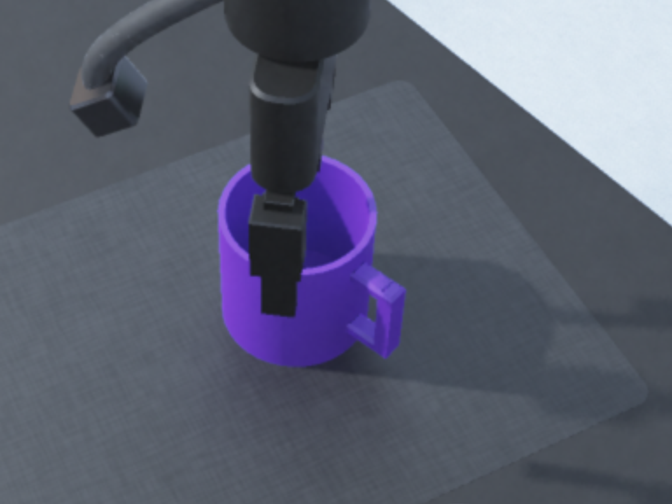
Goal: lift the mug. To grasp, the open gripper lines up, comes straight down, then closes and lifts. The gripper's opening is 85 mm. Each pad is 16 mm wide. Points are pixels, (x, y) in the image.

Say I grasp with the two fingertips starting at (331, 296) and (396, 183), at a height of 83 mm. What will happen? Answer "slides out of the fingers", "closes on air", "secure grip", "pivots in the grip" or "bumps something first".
slides out of the fingers
